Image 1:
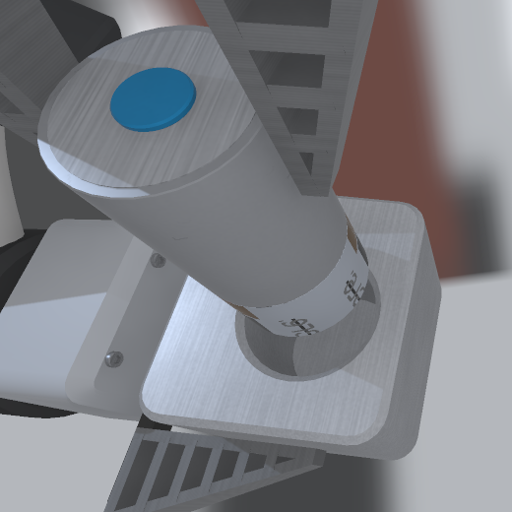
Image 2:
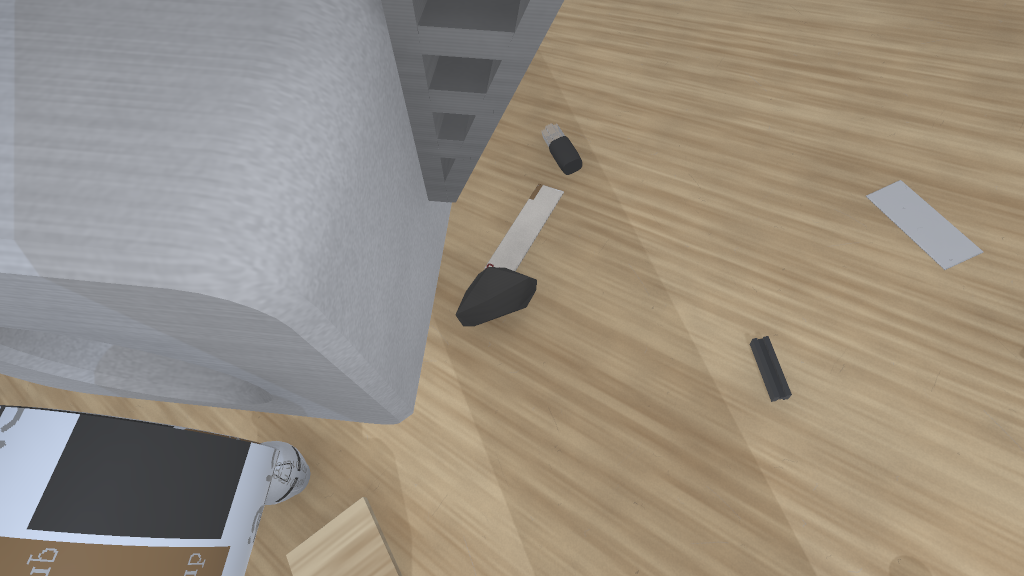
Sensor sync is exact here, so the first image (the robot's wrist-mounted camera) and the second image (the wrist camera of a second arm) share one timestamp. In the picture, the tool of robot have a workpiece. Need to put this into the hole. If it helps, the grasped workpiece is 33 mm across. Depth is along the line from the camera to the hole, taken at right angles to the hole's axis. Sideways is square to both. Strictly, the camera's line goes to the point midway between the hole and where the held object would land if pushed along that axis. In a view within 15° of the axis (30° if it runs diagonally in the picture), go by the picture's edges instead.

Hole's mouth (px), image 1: (308, 309)
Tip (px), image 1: (304, 275)
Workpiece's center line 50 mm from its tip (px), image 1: (198, 151)
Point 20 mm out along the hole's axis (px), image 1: (278, 279)
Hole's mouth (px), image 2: (128, 373)
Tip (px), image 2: (151, 431)
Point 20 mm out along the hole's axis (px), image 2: (59, 530)
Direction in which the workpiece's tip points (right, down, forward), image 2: [0.10, -0.90, 0.43]
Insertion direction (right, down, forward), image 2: [0.10, -0.90, 0.43]
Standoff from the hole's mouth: 7.3 mm
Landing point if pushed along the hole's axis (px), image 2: (172, 378)
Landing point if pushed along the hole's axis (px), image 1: (314, 286)

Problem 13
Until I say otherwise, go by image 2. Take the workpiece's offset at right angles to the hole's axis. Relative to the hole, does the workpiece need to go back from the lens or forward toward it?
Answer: Back from the lens, 4.2 mm.

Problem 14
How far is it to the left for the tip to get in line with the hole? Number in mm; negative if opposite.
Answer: 5.2

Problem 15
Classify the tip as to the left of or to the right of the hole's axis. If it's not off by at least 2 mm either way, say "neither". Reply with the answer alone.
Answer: Right

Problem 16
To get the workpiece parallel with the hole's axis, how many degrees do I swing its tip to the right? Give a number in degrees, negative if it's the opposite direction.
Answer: 0
